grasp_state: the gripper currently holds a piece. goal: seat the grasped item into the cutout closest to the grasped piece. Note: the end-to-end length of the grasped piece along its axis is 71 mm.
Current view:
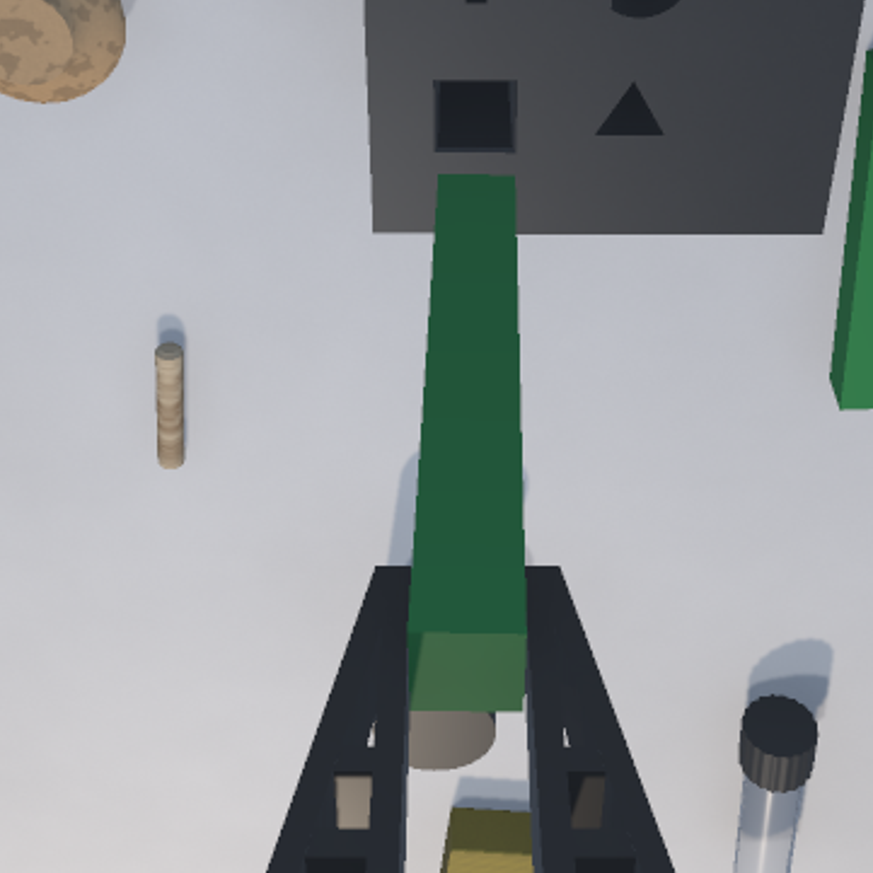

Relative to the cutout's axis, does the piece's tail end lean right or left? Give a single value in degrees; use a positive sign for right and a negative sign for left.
-1.0

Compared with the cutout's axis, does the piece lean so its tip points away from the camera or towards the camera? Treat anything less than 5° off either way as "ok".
ok

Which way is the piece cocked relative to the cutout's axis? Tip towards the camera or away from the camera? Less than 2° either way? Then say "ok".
ok

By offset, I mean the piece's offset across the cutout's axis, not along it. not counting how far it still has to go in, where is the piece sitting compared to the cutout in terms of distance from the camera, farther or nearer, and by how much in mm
nearer, 3.0 mm
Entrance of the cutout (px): (475, 116)
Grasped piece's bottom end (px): (476, 207)
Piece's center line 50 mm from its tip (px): (470, 490)
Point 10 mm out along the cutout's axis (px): (475, 153)
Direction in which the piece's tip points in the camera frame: [0.02, -0.55, 0.83]

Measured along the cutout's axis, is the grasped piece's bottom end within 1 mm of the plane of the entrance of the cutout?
No
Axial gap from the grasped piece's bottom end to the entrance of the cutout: 28.2 mm
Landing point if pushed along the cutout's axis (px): (474, 97)
